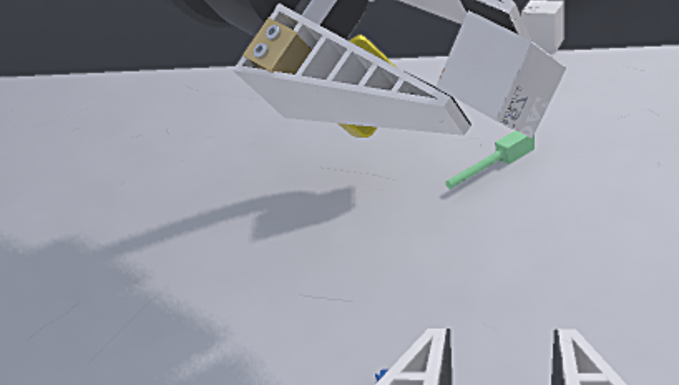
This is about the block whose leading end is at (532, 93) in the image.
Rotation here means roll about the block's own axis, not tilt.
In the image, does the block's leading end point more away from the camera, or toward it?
toward
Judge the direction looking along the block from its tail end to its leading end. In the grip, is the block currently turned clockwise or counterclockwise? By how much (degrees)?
clockwise, 19.8 deg
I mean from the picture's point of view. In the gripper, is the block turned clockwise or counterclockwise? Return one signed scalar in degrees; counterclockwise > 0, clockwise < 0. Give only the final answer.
19.8
